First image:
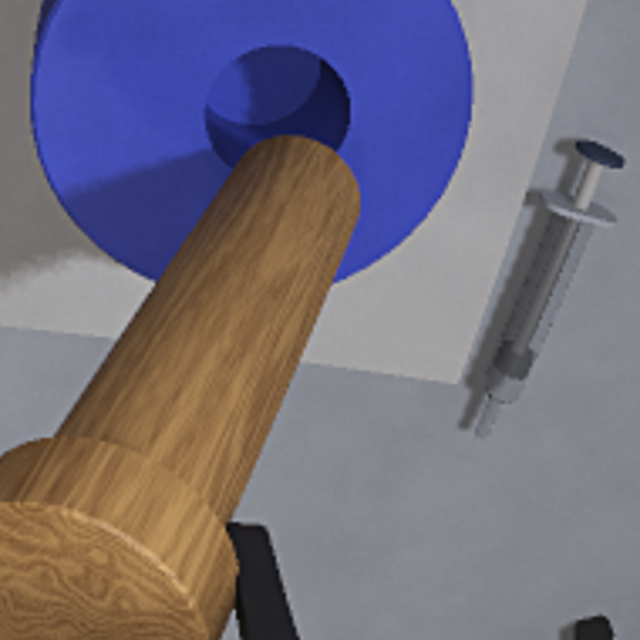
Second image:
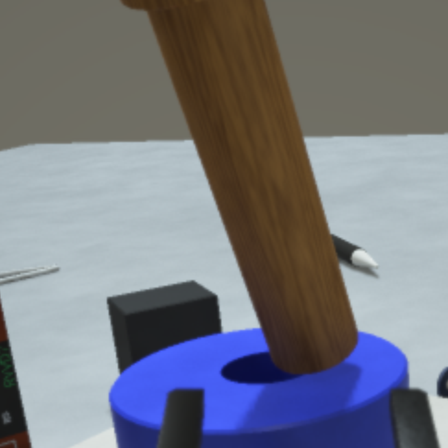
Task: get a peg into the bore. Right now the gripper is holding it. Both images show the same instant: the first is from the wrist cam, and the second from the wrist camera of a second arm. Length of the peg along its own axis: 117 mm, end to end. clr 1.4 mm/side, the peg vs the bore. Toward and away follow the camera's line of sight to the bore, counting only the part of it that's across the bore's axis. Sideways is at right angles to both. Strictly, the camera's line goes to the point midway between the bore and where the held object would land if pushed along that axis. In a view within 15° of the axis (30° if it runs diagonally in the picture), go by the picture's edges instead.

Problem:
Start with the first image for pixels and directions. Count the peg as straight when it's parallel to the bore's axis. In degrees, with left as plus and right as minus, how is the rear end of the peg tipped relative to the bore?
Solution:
+20.1°

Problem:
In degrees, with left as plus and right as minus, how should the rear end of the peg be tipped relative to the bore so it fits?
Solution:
-20.1°

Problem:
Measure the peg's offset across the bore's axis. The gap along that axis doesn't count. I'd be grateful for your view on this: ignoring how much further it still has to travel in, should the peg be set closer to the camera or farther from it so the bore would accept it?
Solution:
closer

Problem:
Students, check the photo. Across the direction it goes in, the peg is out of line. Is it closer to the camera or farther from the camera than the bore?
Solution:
Farther
